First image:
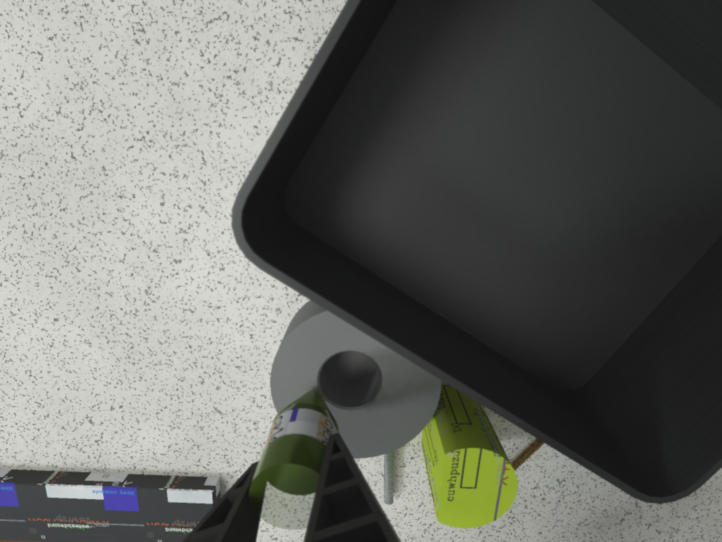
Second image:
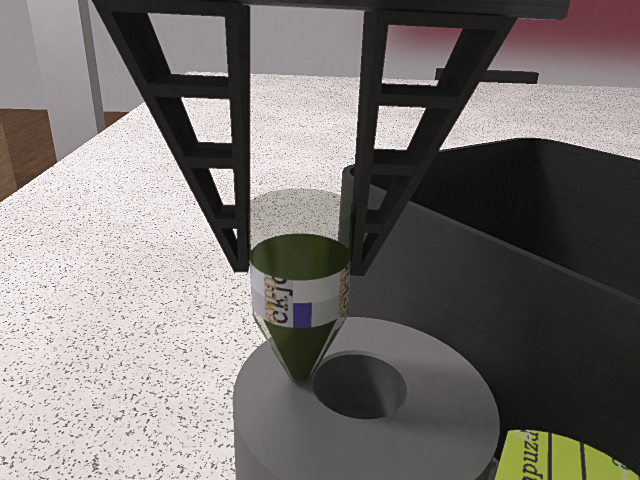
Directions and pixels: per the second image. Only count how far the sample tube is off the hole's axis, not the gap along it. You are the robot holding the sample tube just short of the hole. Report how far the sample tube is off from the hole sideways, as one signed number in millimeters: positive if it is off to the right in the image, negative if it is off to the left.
-16 mm
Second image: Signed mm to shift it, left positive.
-16 mm
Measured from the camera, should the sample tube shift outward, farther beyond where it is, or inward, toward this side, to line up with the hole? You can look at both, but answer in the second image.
Outward
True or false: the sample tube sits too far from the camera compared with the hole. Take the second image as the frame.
False
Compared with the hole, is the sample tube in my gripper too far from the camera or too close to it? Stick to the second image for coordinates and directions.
It's too close to the camera.
